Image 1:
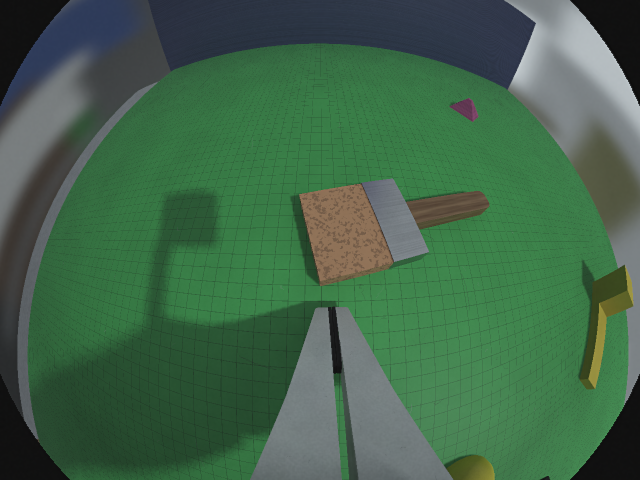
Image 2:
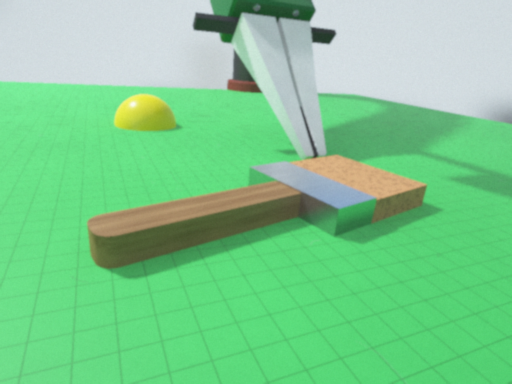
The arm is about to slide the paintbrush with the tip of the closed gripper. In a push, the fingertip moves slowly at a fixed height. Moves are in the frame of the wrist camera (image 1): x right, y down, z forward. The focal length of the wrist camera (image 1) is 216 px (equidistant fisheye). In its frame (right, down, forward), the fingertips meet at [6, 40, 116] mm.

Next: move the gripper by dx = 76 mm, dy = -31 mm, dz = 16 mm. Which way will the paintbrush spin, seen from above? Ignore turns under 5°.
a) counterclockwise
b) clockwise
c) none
c

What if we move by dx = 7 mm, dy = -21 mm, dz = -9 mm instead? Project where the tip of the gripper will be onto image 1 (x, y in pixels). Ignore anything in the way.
[346, 276]
